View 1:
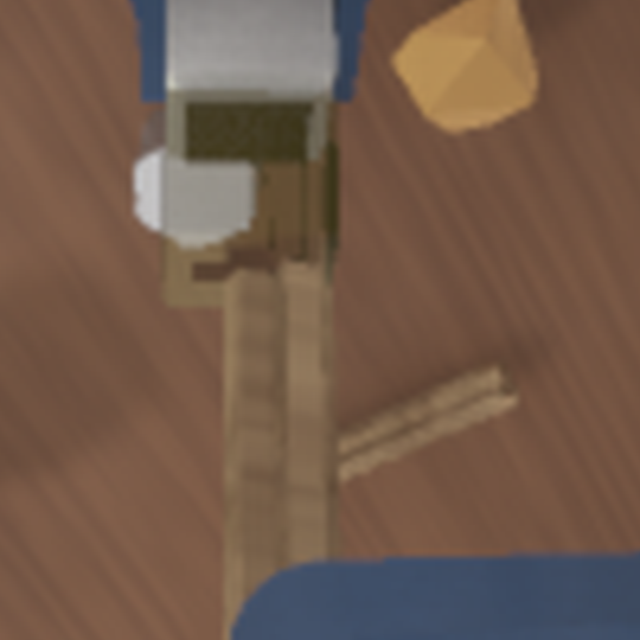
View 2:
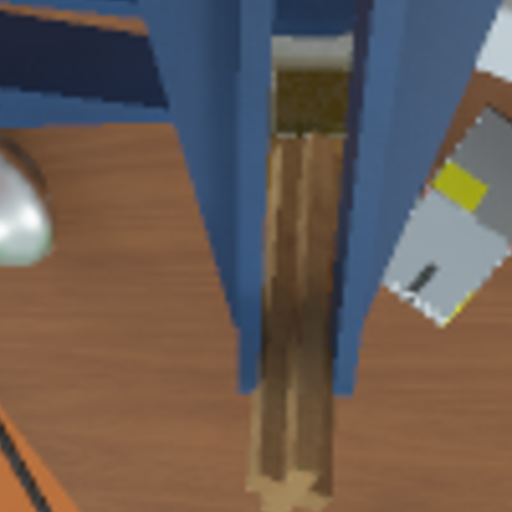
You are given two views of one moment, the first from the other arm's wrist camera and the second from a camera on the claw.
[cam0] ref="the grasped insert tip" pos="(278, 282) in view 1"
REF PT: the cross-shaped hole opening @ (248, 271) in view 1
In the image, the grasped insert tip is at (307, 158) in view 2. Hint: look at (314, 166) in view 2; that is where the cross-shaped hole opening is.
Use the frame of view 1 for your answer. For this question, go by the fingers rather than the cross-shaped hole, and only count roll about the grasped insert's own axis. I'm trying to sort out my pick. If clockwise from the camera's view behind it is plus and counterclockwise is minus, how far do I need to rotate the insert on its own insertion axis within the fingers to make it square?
-24°
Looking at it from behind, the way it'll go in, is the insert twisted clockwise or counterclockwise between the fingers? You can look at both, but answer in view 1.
clockwise
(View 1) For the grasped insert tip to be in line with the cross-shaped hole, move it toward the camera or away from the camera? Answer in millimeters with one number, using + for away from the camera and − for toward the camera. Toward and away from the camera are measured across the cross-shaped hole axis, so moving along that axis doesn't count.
+1
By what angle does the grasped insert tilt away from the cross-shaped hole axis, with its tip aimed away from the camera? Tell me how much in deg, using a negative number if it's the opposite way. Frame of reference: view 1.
+2
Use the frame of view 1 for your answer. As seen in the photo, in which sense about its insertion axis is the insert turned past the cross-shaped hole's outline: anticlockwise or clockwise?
clockwise
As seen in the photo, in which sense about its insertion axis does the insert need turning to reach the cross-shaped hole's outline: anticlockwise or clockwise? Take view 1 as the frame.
anticlockwise
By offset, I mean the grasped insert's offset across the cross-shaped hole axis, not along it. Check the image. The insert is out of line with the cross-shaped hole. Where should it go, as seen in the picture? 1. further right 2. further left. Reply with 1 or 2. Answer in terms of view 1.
2
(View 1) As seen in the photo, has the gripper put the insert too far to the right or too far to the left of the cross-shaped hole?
It has put it too far to the right.
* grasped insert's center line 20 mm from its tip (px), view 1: (282, 532)
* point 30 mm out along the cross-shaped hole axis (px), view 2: (317, 348)
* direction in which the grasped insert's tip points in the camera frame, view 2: [0.08, -0.79, 0.61]
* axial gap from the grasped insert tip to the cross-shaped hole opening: 1 mm
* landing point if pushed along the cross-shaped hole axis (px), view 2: (307, 151)
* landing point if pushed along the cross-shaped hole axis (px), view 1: (278, 266)
